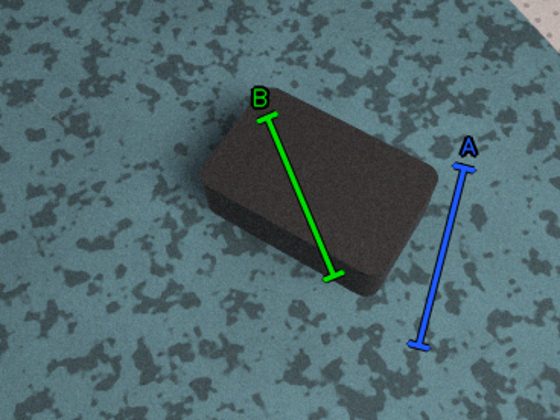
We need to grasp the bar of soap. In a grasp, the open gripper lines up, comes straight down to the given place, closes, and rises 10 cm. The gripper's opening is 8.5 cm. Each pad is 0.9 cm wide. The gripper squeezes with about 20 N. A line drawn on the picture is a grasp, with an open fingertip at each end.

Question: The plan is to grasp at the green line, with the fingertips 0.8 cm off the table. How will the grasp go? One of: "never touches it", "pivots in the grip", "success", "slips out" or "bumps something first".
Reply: bumps something first
